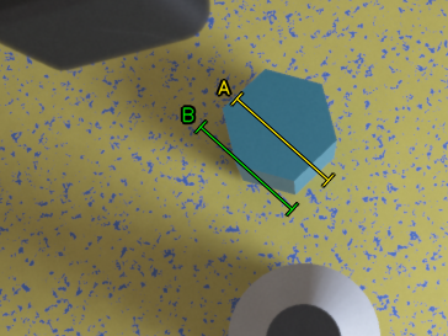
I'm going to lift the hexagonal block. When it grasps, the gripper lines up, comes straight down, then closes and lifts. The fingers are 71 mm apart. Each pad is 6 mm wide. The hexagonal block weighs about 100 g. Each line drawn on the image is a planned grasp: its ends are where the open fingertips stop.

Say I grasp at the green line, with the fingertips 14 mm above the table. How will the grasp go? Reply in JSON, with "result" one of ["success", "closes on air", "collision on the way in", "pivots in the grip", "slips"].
{"result": "slips"}
